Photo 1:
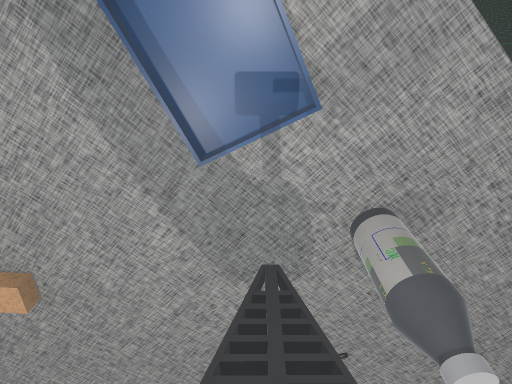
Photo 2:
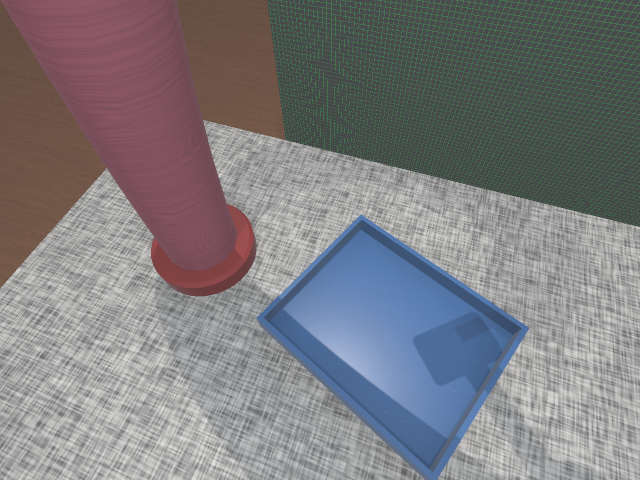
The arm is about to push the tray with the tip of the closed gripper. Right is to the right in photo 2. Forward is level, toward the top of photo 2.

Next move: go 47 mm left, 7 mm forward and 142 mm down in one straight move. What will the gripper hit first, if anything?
Nothing
